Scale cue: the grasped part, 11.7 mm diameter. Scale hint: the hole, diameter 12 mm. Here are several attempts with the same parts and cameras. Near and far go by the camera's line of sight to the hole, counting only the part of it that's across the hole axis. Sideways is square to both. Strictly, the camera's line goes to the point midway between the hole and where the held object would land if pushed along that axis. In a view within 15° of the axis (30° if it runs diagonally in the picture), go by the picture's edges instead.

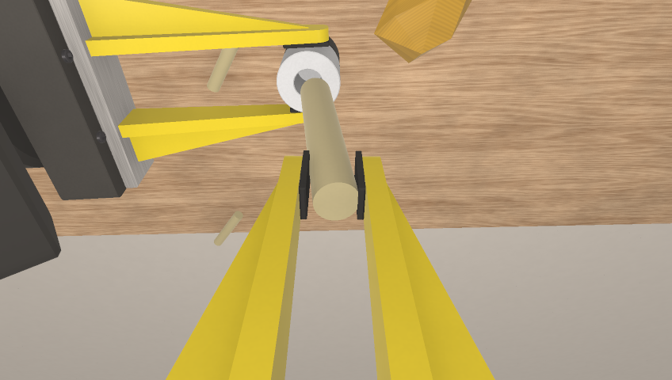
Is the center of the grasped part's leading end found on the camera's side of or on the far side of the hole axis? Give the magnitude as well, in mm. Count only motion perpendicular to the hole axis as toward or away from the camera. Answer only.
Camera's side, 0.9 mm

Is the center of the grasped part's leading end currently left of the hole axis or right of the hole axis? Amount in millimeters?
Right, 3.2 mm

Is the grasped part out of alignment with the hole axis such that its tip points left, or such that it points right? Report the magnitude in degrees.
Left, 6.3 deg
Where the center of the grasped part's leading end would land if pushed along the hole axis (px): (316, 82)
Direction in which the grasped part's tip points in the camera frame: [-0.12, -0.58, 0.81]

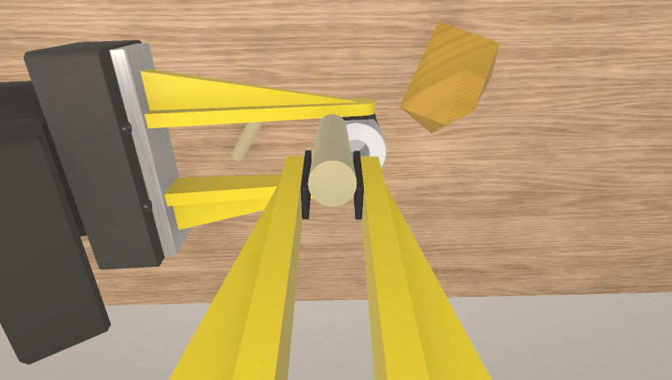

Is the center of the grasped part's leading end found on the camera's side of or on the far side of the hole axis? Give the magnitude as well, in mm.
Camera's side, 12.0 mm

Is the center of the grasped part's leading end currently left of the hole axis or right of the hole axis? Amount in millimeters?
Left, 8.8 mm

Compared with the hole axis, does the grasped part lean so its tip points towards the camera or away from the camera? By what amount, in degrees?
Away, 6.1 deg

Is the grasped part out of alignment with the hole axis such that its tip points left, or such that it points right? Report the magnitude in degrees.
Left, 0.7 deg
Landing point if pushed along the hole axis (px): (332, 128)
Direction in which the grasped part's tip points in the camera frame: [-0.01, -0.33, 0.94]

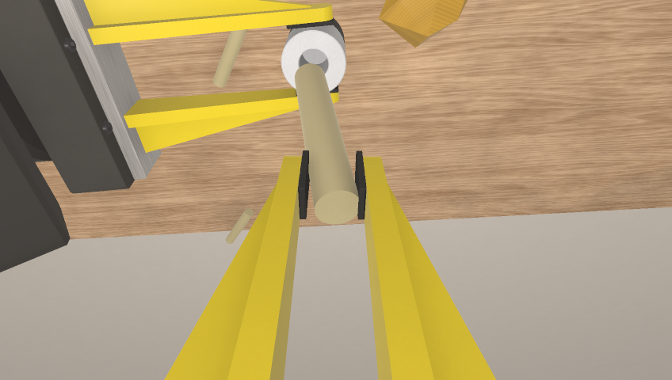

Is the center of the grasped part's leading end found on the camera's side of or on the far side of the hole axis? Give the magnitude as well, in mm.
Far side, 1.4 mm

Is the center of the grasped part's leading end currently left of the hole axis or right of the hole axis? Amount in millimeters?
Left, 0.7 mm

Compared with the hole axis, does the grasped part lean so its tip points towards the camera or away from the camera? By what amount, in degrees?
Towards, 5.1 deg

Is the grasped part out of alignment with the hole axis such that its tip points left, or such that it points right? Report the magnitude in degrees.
Left, 9.1 deg
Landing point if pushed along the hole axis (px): (311, 67)
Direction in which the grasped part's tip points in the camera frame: [-0.15, -0.66, 0.74]

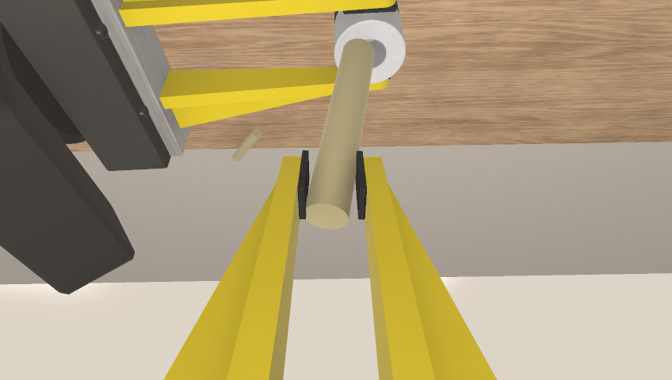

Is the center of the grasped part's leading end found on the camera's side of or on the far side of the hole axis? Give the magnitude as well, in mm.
Camera's side, 2.4 mm

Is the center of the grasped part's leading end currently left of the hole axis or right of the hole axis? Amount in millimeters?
Left, 4.1 mm

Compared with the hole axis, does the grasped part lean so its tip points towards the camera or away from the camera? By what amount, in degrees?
Towards, 0.9 deg

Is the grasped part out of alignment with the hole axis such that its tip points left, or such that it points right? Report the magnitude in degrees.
Right, 8.6 deg
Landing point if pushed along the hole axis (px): (358, 50)
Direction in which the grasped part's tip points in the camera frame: [0.15, -0.79, 0.59]

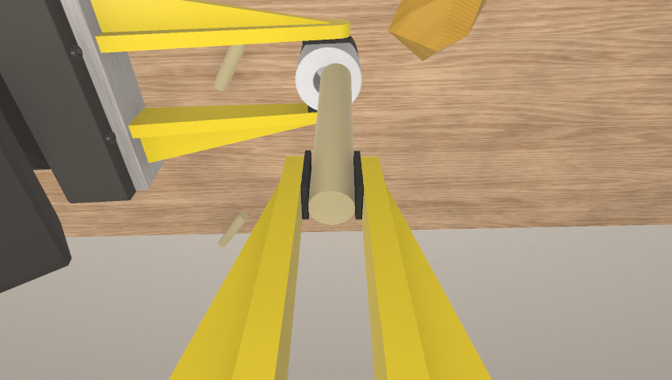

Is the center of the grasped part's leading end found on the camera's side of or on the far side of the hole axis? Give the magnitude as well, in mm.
Camera's side, 2.8 mm

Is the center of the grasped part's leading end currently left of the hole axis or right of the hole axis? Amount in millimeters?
Right, 2.9 mm

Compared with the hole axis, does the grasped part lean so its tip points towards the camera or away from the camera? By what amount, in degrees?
Towards, 6.3 deg

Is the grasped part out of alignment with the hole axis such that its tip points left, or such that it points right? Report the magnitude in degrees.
Right, 1.0 deg
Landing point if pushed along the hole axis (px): (335, 74)
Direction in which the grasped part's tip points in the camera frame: [0.01, -0.66, 0.75]

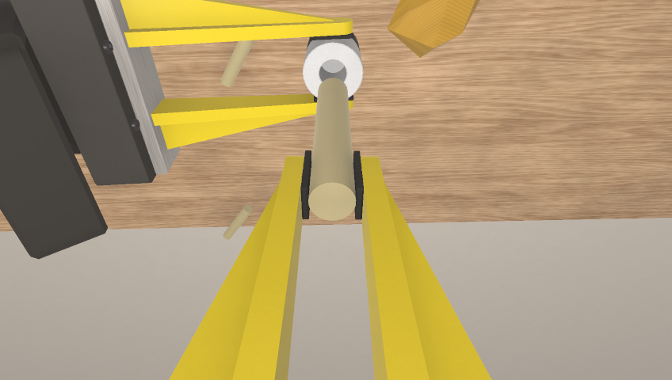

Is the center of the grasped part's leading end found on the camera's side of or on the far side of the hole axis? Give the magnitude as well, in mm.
0.0 mm

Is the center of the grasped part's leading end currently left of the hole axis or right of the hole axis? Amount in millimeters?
0.0 mm

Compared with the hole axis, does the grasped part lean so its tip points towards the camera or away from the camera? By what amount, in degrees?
0.0 deg

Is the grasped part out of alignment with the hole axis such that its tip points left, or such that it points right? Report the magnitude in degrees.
0.0 deg
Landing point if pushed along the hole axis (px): (333, 73)
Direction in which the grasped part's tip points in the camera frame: [0.00, -0.58, 0.82]

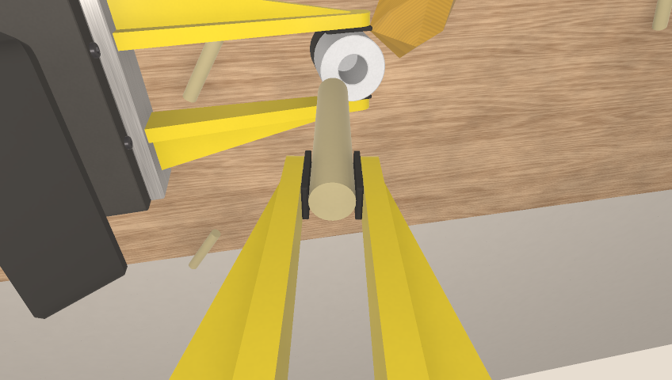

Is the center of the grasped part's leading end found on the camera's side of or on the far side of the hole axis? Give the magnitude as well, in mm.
Far side, 0.6 mm

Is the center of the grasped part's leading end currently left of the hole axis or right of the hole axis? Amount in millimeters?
Left, 11.4 mm

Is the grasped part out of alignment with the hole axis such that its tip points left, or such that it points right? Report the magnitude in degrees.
Right, 9.6 deg
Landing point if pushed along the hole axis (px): (330, 87)
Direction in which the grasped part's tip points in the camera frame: [0.00, -0.58, 0.82]

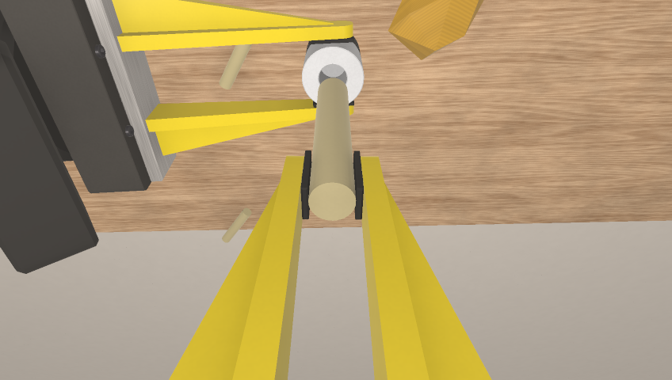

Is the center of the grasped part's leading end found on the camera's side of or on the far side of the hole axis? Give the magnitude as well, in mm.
Far side, 0.1 mm

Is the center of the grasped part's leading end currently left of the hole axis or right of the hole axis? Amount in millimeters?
0.0 mm

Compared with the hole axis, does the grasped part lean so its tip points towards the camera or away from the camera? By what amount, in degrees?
0.0 deg

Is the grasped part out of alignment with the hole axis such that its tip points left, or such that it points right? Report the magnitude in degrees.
0.0 deg
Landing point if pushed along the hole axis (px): (332, 79)
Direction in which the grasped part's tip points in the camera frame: [0.00, -0.58, 0.82]
